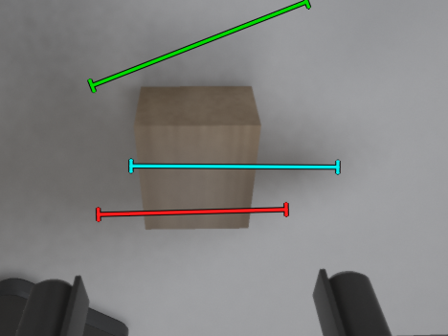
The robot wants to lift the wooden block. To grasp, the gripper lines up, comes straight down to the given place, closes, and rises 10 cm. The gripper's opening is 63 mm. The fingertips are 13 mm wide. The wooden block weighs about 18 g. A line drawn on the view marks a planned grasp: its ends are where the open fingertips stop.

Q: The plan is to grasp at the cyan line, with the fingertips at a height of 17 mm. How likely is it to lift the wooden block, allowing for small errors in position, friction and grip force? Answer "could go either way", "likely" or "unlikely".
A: likely
